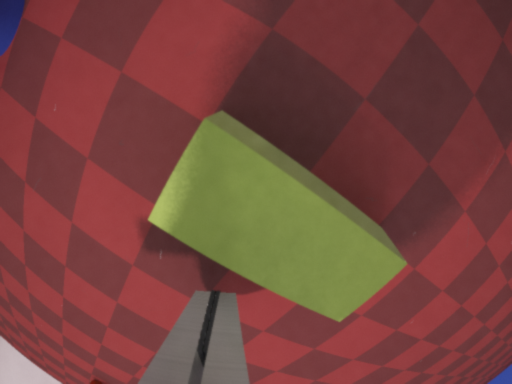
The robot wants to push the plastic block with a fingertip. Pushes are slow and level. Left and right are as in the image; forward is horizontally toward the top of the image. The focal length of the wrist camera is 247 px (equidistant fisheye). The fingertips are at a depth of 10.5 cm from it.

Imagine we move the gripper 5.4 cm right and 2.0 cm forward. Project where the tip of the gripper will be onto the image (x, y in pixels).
(344, 268)

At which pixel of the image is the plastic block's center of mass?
(287, 227)

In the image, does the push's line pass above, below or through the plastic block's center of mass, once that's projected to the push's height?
Below it

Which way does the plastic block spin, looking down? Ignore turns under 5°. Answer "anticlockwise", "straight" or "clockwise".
anticlockwise

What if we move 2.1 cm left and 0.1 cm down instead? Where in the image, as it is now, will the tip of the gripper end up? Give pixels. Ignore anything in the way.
(174, 296)

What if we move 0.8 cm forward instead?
(216, 289)
